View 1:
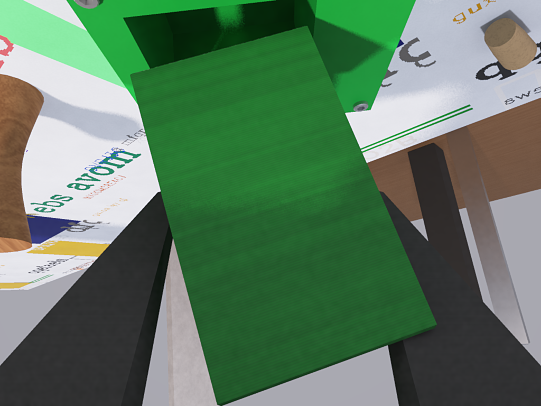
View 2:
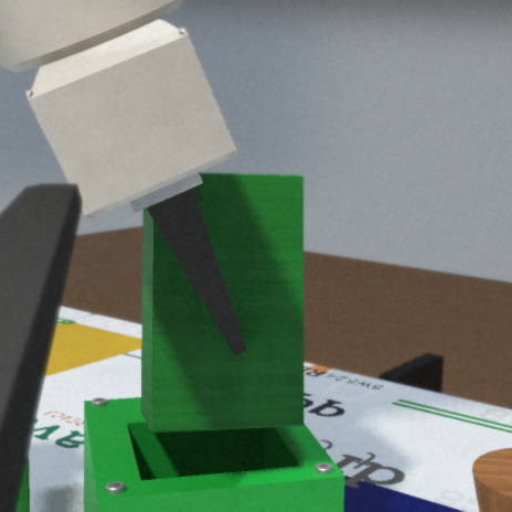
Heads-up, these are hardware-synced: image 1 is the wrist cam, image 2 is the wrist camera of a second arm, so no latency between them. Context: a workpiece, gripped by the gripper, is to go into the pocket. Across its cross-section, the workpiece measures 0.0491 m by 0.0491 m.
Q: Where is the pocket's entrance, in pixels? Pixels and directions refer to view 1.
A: (232, 68)

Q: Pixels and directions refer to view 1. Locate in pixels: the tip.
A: (229, 98)

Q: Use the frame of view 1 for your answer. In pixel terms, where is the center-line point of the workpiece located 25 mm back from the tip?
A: (252, 165)

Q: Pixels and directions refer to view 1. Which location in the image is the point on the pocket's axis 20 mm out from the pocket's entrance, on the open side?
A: (237, 122)

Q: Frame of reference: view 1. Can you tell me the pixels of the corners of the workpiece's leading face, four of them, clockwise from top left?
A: (132, 73), (304, 26), (293, 114), (175, 149)

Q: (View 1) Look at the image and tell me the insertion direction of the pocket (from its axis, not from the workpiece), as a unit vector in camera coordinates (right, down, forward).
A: [-0.11, -0.95, 0.29]

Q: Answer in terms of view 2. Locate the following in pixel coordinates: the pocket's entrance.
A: (209, 443)

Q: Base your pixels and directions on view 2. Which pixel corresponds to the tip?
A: (218, 419)

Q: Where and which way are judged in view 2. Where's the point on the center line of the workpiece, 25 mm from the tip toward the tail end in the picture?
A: (218, 346)

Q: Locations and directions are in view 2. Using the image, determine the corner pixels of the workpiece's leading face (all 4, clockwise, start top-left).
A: (142, 413), (272, 408), (301, 425), (153, 433)

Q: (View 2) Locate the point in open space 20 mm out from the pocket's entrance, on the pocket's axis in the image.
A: (210, 388)

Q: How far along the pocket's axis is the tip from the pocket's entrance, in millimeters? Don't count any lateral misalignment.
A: 9.4 mm

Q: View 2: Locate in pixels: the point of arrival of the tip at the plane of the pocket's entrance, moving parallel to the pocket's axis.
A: (217, 445)

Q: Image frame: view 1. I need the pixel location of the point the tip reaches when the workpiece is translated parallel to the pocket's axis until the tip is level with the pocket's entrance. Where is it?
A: (227, 73)

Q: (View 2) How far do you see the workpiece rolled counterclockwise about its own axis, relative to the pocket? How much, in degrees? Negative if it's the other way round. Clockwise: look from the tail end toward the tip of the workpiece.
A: -2

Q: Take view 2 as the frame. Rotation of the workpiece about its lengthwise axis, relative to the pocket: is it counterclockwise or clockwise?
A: clockwise

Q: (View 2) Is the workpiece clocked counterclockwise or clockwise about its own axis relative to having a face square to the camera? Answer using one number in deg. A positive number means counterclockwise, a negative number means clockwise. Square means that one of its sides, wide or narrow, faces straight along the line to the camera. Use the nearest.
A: +8

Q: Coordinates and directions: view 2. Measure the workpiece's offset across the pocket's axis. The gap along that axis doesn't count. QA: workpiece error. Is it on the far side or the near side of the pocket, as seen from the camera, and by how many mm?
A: Near side, 1.8 mm

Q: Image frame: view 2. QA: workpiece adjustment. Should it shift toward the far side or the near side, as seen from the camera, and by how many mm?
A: Far side, 1.8 mm

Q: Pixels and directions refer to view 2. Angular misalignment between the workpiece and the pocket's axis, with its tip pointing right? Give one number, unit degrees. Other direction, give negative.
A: +1

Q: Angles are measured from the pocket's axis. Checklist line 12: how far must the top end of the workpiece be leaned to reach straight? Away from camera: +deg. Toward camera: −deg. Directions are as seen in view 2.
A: -12°

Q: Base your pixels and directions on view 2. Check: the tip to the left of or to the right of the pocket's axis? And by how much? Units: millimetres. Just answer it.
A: 2.9 mm right
